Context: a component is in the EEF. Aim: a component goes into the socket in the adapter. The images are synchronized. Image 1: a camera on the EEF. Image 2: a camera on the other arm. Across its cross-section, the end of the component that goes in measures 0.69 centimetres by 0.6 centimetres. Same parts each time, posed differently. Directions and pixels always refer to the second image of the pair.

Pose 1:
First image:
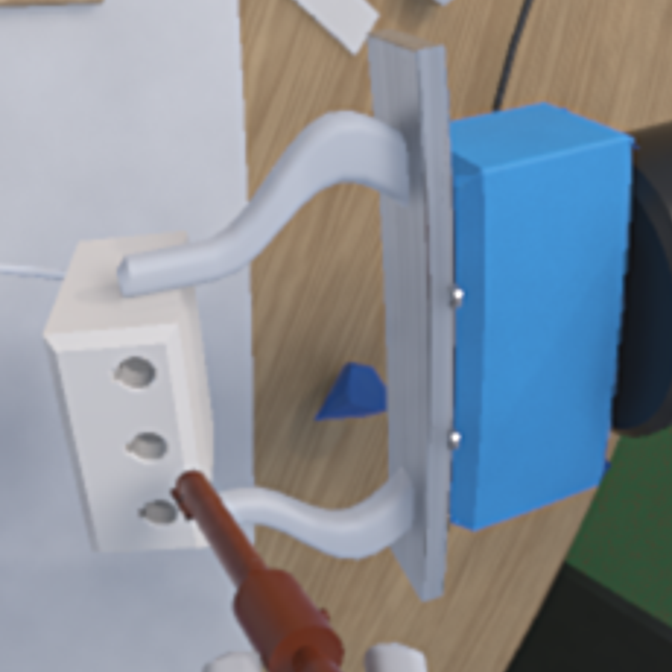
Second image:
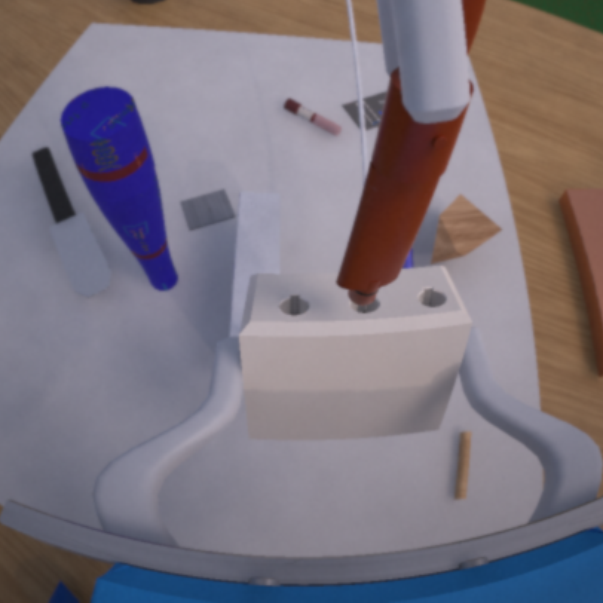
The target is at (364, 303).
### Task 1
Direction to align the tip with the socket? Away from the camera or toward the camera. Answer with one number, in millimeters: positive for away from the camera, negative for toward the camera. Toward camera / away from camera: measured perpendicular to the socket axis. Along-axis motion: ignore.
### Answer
8
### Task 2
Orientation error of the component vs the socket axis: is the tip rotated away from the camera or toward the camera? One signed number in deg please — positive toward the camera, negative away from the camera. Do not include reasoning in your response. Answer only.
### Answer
-19
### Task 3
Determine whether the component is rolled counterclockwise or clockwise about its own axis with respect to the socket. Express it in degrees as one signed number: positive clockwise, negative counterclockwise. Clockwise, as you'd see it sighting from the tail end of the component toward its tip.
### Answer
-13

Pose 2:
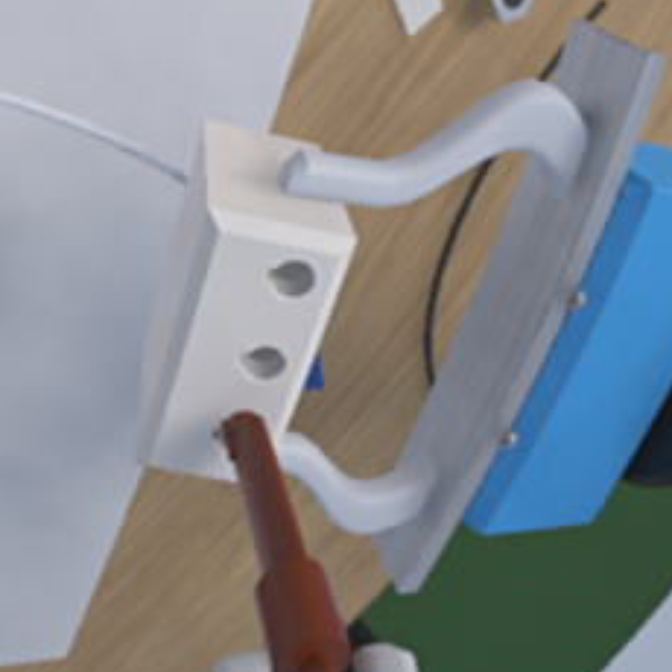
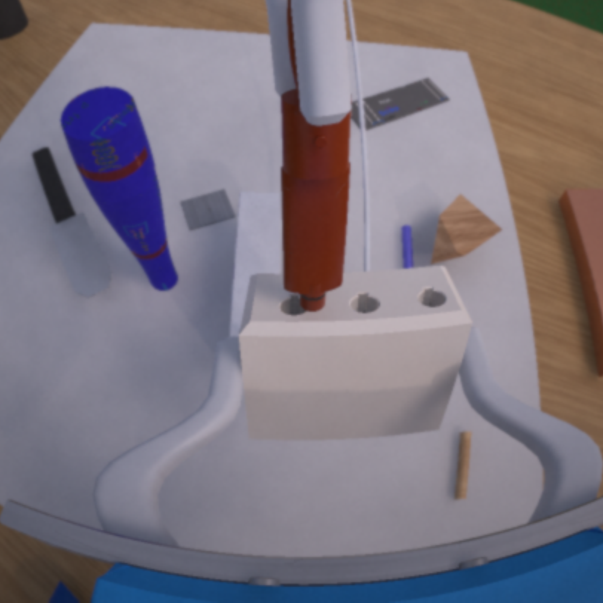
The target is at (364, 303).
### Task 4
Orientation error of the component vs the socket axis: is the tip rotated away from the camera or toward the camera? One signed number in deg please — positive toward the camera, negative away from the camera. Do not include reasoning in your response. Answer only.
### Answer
-8
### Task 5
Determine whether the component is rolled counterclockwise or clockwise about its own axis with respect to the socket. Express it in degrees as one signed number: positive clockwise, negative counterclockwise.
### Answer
-6

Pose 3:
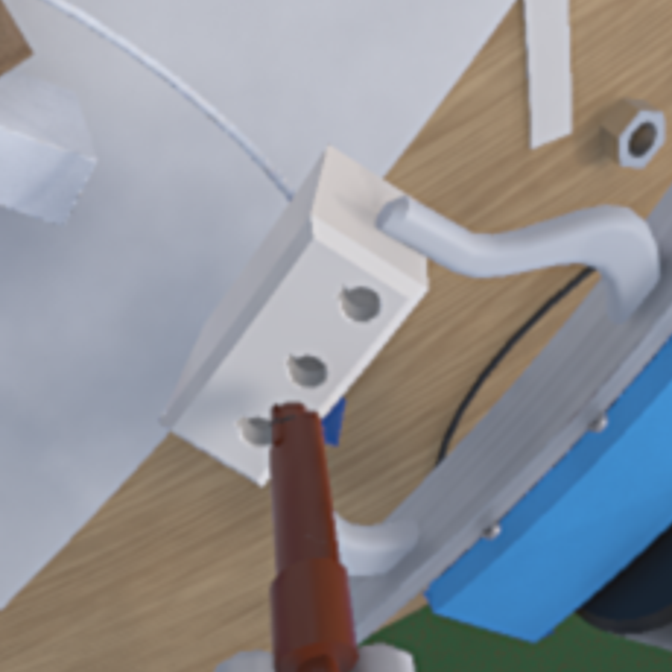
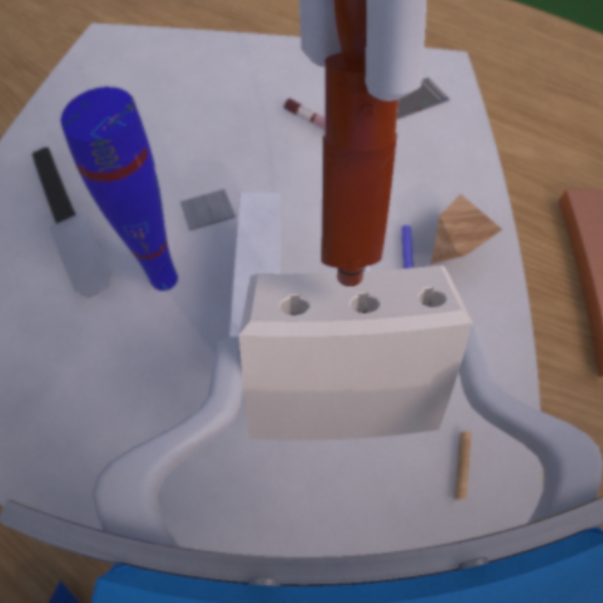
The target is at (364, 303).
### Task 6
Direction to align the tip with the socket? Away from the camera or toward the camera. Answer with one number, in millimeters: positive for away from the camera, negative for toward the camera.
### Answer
1
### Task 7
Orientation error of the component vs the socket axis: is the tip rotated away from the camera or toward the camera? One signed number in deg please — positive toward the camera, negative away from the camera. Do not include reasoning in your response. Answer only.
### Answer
-14
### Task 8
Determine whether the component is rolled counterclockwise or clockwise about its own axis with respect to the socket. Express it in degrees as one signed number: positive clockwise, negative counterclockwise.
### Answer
-1

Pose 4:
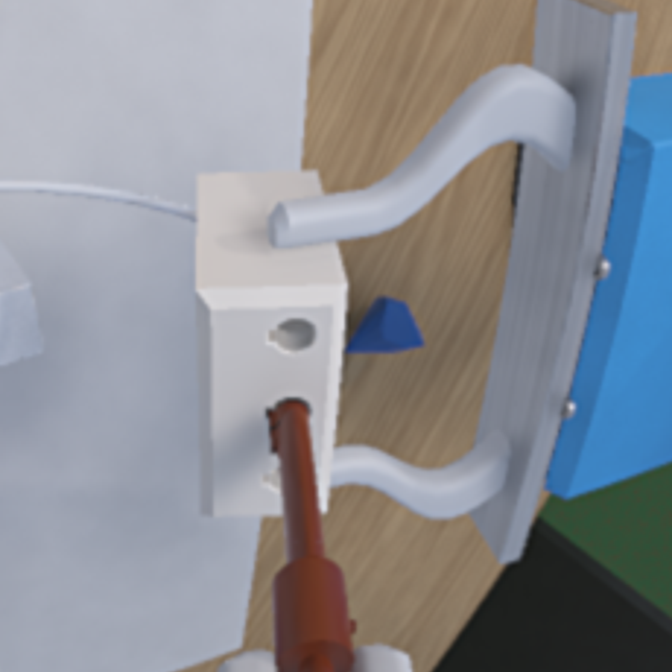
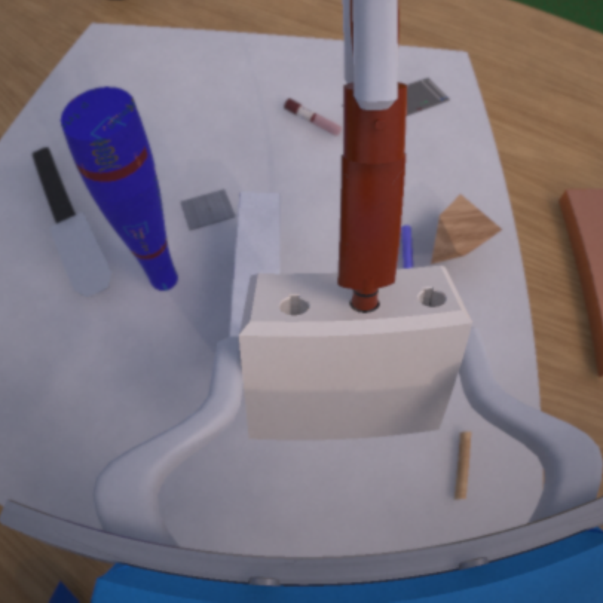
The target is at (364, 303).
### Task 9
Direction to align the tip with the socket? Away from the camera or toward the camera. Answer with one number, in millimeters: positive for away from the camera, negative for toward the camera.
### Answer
0
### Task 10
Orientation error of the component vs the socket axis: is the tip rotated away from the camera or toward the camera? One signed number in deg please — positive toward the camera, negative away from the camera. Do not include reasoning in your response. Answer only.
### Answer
0
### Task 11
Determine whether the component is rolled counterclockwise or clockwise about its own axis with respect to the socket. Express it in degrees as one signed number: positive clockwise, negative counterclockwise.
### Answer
0

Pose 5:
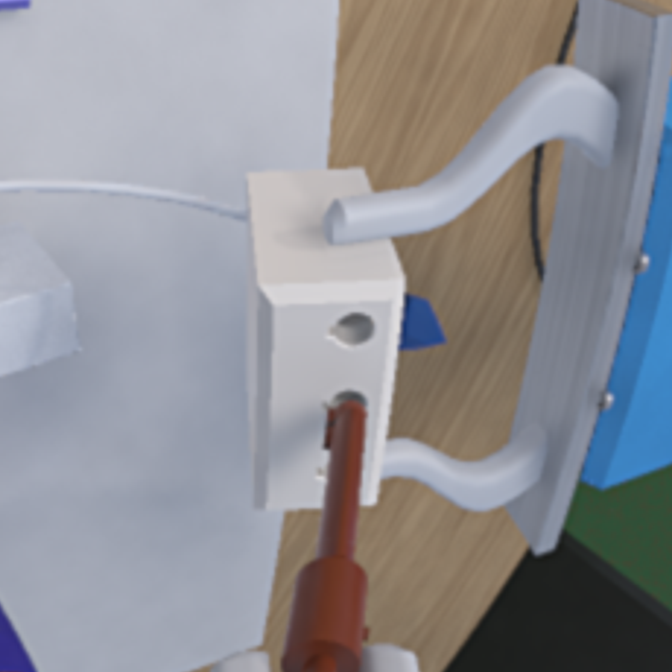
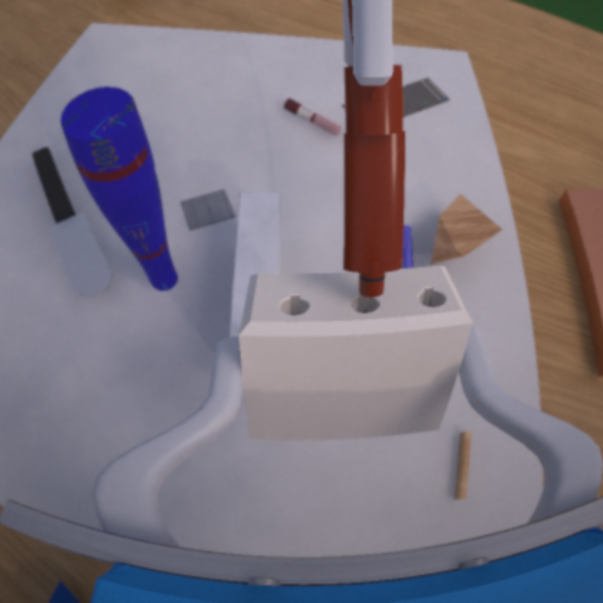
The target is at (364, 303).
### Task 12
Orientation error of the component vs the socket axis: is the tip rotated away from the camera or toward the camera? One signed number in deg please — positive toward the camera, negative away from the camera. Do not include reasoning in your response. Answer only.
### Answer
10
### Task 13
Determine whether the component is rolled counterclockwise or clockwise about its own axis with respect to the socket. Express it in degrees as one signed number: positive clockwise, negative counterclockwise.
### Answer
6
